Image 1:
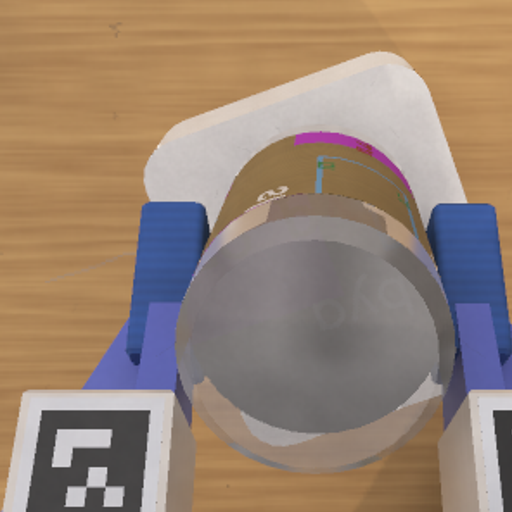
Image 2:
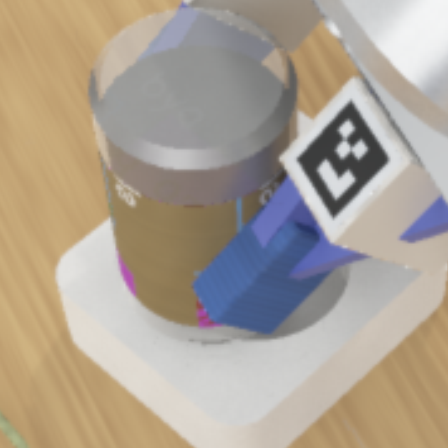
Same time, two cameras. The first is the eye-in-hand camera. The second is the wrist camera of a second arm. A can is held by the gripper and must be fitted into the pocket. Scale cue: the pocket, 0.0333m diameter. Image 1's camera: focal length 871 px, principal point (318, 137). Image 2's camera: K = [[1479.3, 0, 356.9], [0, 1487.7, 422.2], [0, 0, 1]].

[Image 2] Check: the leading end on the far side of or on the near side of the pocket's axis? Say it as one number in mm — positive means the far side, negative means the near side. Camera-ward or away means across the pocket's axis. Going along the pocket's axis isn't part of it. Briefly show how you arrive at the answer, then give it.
Image 2: leading end at (210, 276), pocket at (257, 262)
Image 1: leading end at (321, 212), pocket at (322, 261)
Let g be the gap along the axis, d the offset away from image 2's camera, and s the offset to the right in image 2
s ≈ -8.6 mm
In image 2 it looks -1.9 mm out along the axis: 0.59 g + 0.81 d + 0.02 s = -1.9
In image 1 it looks 0.3 mm across the axis (right is positive): 0.91 d - 0.42 s = 0.3
Solving: g = 2.1 mm, d = -3.6 mm
Answer: -3.6
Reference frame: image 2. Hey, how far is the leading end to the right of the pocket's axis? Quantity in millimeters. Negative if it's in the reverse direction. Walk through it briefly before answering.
Leading end at (210, 276), pocket at (257, 262)
Gap along the axis ≈ 1.9 mm
Pushed straight in, it lands at (211, 282)
Its miss has a component of 48.3 px left
Scale that way ≈ 5.64 px/mm
Offset = 48.3 / 5.64 = 8.6 mm
Answer: -8.6
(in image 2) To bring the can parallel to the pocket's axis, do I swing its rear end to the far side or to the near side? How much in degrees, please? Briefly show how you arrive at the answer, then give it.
If it were straight, the can would be seen about 36° from end-on
It's seen about 34° from end-on
Its rear end leans 36 - 34 = 2° to the near side, so its leading end points to the far side
Answer: 2° to the far side
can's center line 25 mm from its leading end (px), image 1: (318, 267)
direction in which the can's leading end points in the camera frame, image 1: [0.02, -0.22, 0.98]
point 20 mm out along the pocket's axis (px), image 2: (253, 190)
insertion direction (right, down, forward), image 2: [-0.02, 0.50, 0.87]
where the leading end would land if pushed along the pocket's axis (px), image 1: (320, 209)
